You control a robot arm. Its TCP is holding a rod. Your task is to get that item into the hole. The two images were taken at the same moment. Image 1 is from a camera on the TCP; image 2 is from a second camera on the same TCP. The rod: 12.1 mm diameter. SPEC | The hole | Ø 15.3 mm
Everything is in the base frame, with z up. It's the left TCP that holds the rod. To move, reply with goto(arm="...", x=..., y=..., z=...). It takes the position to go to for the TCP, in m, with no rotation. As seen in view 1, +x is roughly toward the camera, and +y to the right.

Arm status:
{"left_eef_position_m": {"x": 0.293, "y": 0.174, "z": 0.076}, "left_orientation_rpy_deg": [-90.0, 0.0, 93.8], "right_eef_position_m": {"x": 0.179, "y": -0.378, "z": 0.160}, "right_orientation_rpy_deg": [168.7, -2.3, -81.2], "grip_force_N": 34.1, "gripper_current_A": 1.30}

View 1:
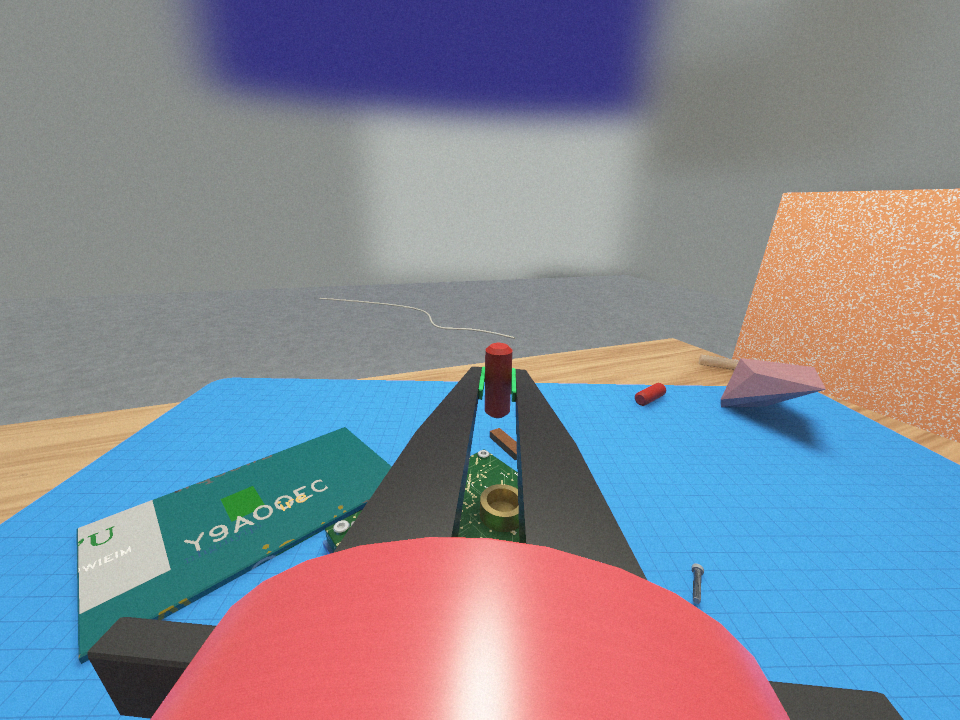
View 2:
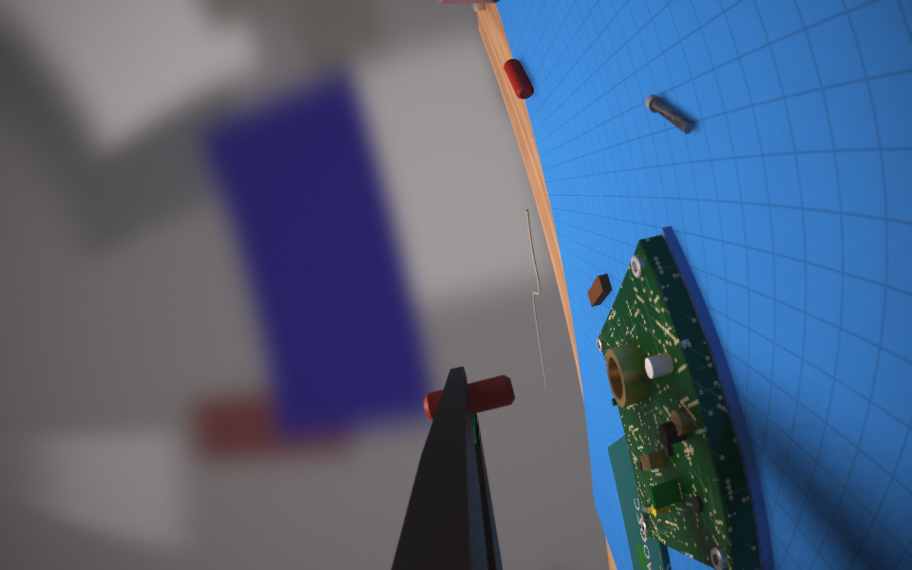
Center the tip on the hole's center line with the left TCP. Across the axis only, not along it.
goto(arm="left", x=0.310, y=0.180, z=0.076)
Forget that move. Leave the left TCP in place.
goto(arm="left", x=0.293, y=0.174, z=0.076)
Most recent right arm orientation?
[168.7, -2.3, -81.2]
